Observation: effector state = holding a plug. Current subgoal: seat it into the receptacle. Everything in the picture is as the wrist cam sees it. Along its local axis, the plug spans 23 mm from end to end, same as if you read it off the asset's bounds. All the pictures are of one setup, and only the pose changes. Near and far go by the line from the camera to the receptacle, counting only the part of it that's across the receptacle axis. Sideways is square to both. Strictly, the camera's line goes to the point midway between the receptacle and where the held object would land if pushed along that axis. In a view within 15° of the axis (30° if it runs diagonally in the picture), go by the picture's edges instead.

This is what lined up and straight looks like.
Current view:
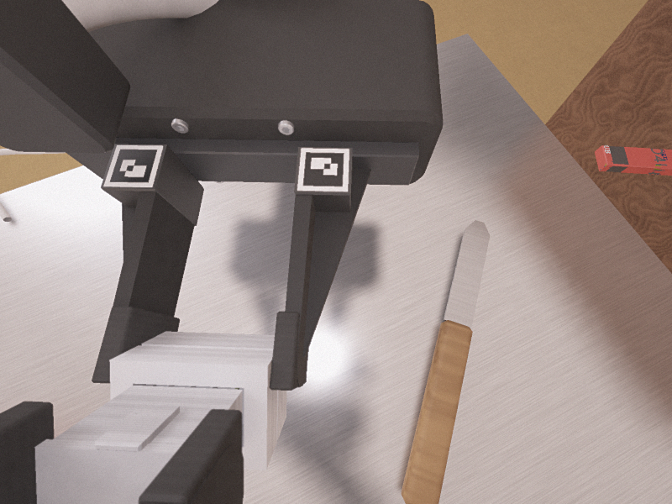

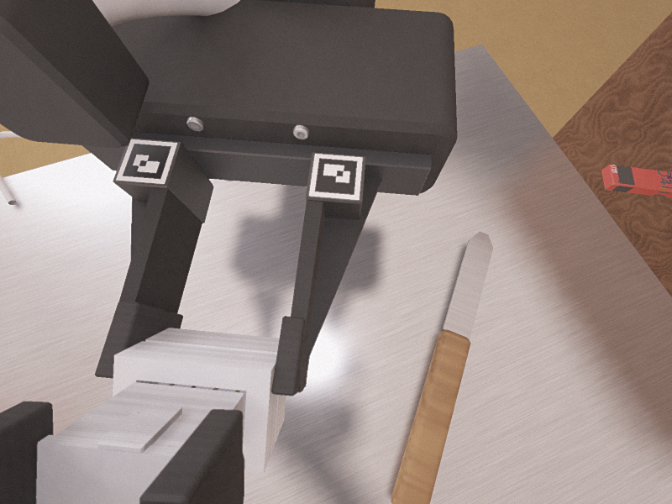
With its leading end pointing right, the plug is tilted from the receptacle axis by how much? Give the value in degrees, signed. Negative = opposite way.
0
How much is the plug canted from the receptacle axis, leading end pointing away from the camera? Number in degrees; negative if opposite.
0
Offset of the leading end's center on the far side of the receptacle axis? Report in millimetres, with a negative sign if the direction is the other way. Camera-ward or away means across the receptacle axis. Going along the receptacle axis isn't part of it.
-0.1
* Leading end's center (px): (188, 415)
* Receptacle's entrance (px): (189, 414)

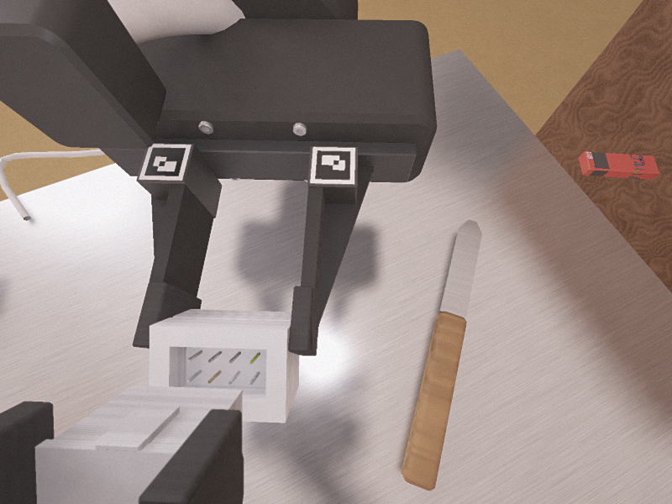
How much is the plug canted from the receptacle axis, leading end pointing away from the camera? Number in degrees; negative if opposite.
-2
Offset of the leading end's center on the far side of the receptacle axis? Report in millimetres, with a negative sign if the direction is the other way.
5.5
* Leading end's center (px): (188, 415)
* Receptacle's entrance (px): (217, 374)

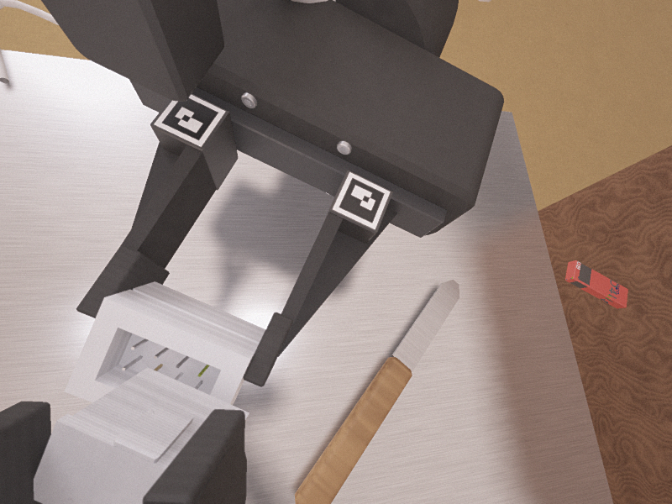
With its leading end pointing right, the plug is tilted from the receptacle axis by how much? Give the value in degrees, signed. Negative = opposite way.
5
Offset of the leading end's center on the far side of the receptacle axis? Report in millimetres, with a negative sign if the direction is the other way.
0.3
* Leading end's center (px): (188, 415)
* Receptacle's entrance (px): (158, 375)

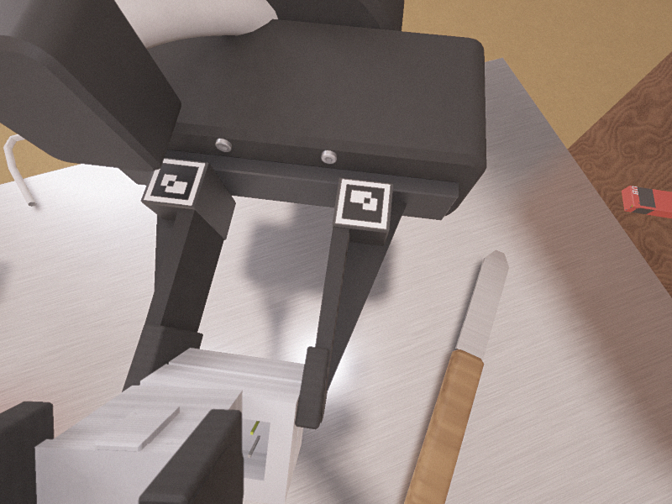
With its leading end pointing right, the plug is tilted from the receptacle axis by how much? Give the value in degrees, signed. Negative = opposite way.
-1
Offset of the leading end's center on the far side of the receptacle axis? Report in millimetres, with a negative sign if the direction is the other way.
-1.9
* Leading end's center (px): (188, 415)
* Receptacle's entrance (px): (212, 443)

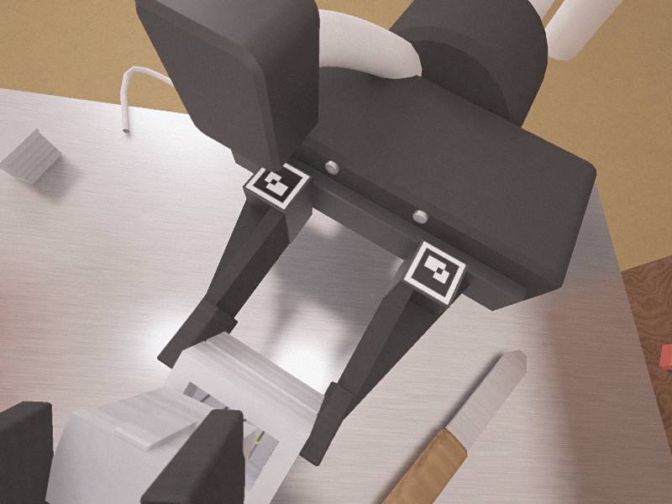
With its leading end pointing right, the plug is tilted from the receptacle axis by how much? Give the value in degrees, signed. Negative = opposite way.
11
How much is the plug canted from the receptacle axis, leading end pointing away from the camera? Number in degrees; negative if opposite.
2
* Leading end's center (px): (200, 436)
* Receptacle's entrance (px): (219, 435)
